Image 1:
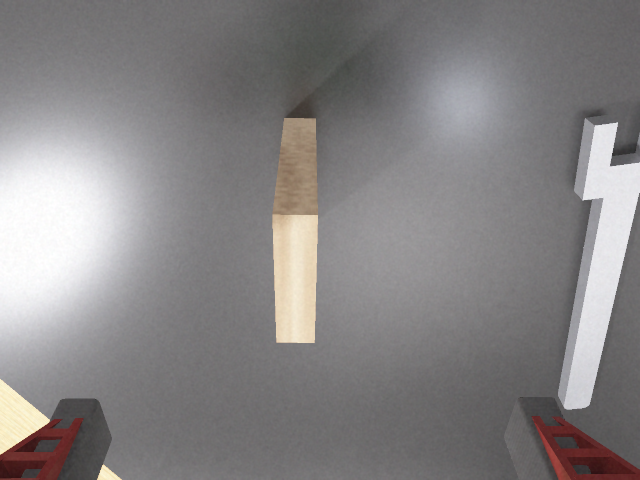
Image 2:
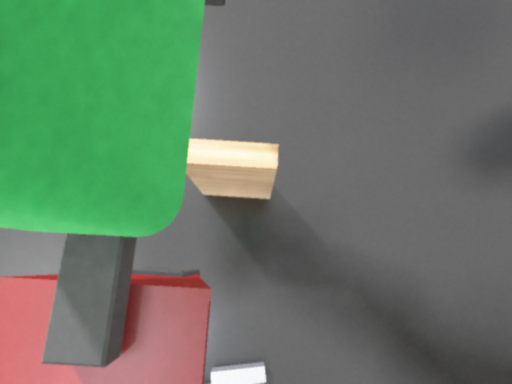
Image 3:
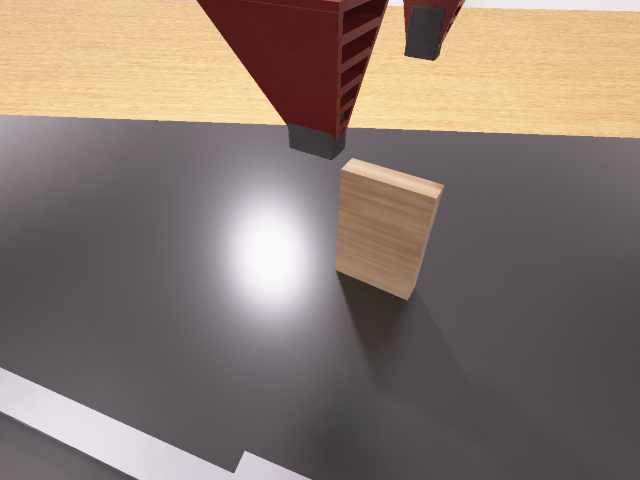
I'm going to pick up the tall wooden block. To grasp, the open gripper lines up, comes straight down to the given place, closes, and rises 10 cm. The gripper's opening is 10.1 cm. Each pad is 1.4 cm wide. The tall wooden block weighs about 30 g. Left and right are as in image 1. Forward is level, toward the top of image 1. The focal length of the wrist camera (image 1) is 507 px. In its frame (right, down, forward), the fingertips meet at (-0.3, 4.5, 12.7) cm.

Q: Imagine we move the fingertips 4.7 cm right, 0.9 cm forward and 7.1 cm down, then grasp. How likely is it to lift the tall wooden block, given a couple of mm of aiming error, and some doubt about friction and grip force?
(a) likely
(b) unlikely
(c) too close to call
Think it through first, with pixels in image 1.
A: Open fingertips: (300, 233) and (579, 234)
Their height above the table: 4.8 cm
Way in: a finger hits the tall wooden block at (295, 302).
Answer: b

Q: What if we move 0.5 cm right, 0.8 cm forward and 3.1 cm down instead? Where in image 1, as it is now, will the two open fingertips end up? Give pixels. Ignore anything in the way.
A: (152, 310) and (496, 310)

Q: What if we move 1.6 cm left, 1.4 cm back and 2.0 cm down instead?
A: (84, 393) and (423, 392)

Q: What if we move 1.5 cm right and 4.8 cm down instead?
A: (202, 293) and (507, 294)

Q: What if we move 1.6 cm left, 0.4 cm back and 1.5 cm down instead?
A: (70, 382) and (432, 381)
